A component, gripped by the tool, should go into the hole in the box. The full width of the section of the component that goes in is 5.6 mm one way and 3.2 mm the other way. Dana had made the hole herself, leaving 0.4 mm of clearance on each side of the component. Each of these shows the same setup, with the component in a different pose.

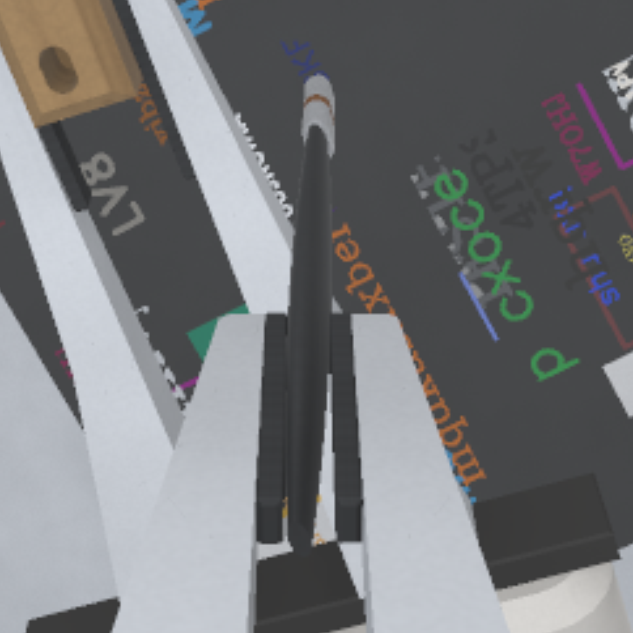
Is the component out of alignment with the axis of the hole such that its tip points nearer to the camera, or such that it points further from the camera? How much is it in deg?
Nearer, 9 degrees
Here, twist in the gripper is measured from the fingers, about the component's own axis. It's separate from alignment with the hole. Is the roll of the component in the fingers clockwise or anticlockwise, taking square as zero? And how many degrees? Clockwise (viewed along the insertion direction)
Anticlockwise, 14 degrees
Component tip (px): (320, 90)
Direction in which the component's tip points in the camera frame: [0.04, -0.52, 0.86]

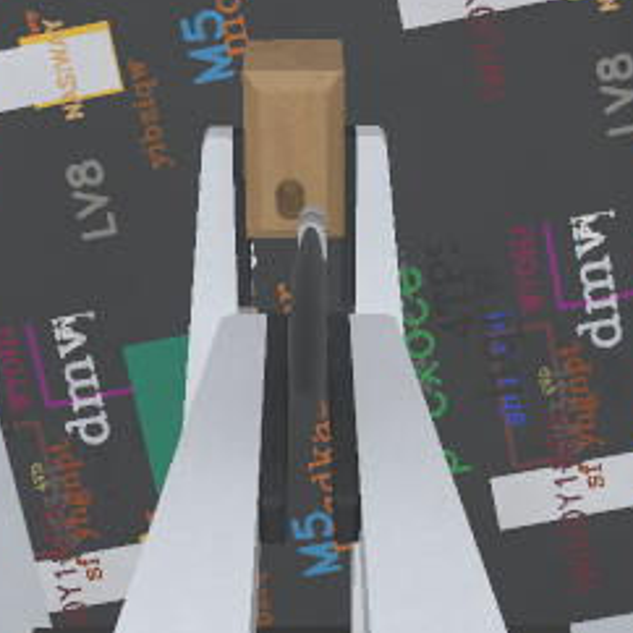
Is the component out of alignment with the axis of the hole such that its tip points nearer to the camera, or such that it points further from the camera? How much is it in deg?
Further, 14 degrees
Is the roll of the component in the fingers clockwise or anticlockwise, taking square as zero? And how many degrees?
Anticlockwise, 7 degrees
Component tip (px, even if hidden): (313, 224)
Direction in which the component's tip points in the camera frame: [0.02, -0.14, 0.99]

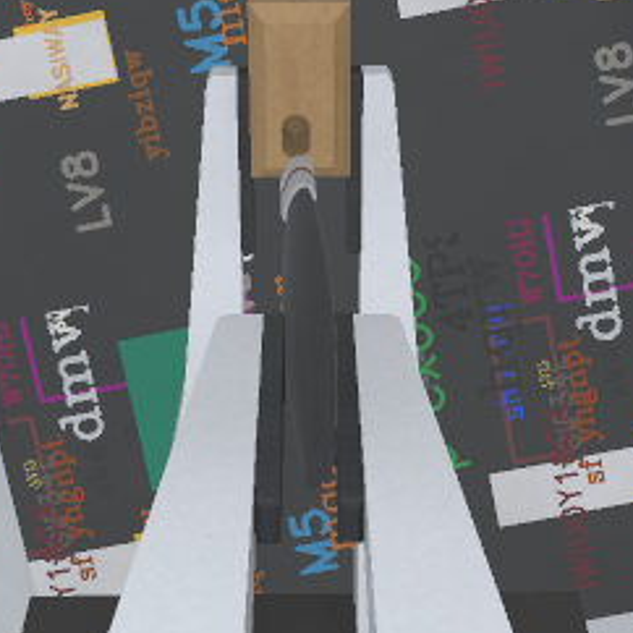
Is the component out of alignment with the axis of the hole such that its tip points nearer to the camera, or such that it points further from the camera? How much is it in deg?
Further, 4 degrees
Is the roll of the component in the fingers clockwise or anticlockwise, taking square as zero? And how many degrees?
Clockwise, 25 degrees
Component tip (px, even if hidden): (296, 172)
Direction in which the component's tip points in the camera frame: [-0.03, -0.29, 0.96]

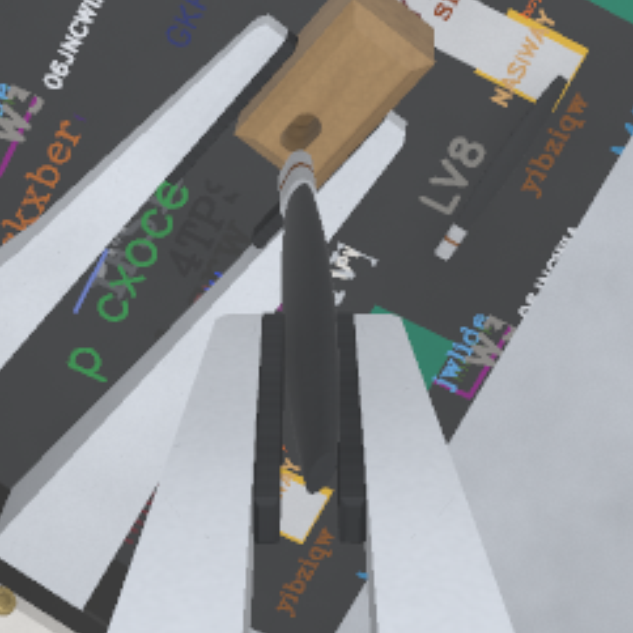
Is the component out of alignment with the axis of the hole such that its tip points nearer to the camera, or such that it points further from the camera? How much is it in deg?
Further, 8 degrees
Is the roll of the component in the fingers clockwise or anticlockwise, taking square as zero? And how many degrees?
Clockwise, 28 degrees
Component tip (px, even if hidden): (295, 167)
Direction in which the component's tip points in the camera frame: [-0.03, -0.30, 0.95]

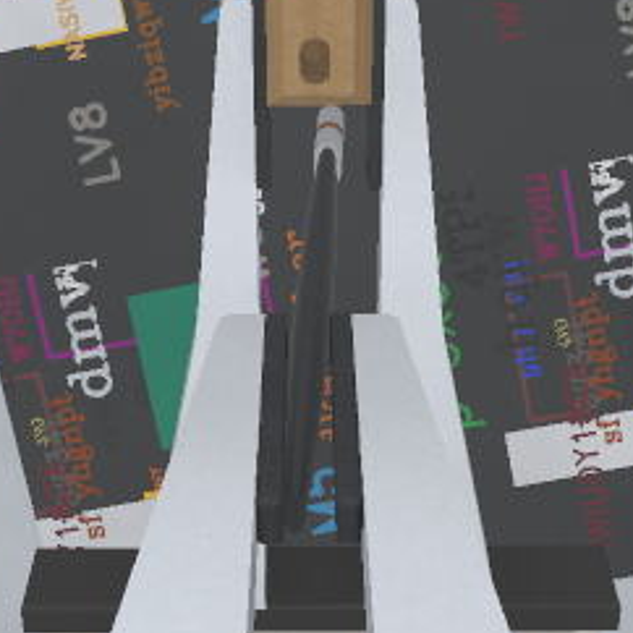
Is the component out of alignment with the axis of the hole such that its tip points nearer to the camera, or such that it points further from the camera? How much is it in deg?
Nearer, 3 degrees
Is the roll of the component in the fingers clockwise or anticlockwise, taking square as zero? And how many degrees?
0 degrees
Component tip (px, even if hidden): (331, 121)
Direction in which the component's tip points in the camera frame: [0.06, -0.43, 0.90]

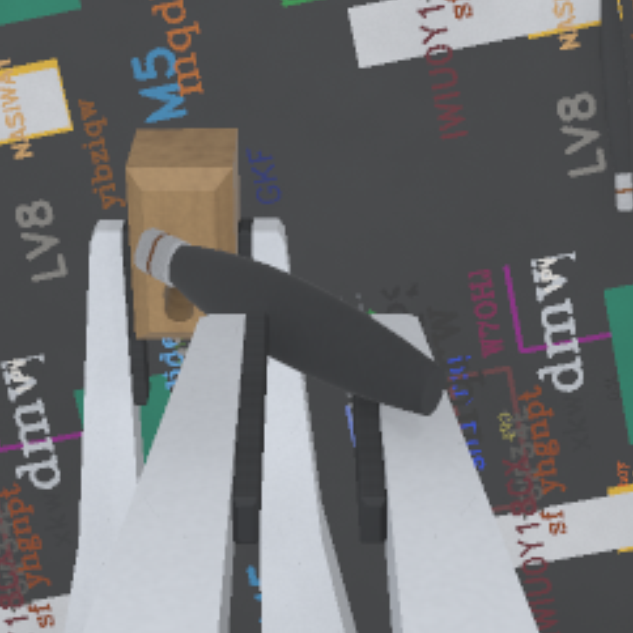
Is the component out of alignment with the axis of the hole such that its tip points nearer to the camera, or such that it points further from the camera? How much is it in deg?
Further, 22 degrees
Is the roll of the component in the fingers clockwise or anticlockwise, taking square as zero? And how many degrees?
Clockwise, 19 degrees
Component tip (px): (146, 248)
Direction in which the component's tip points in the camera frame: [-0.41, -0.08, 0.91]

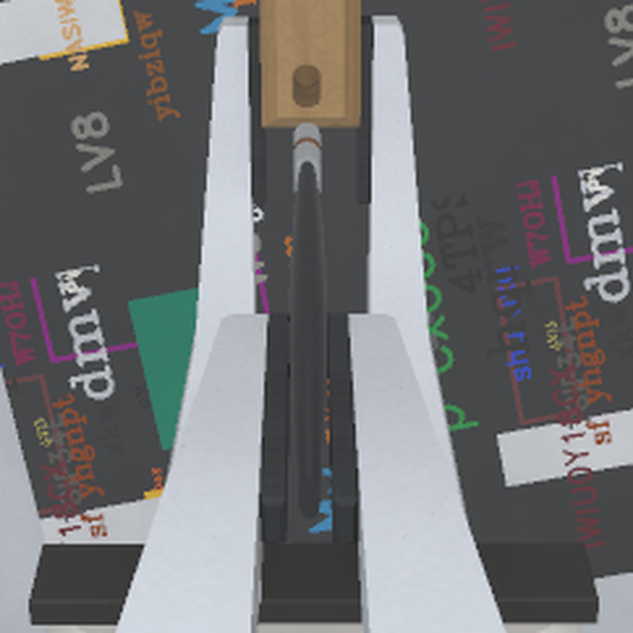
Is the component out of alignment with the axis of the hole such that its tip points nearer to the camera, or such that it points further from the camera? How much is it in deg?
0 degrees
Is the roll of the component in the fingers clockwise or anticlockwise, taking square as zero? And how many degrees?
0 degrees
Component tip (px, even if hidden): (307, 139)
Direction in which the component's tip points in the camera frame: [0.01, -0.38, 0.92]

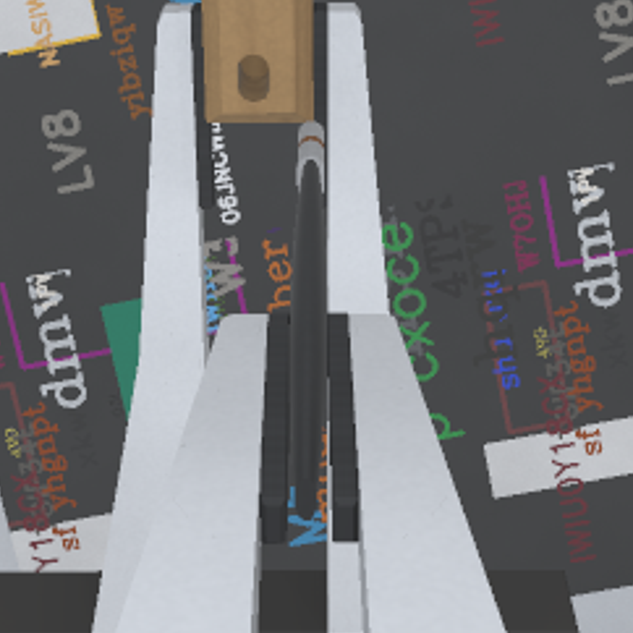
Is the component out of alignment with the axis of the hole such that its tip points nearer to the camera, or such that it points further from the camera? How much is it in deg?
0 degrees
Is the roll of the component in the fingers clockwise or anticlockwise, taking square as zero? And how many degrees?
0 degrees
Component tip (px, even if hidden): (311, 137)
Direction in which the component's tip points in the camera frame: [0.02, -0.39, 0.92]
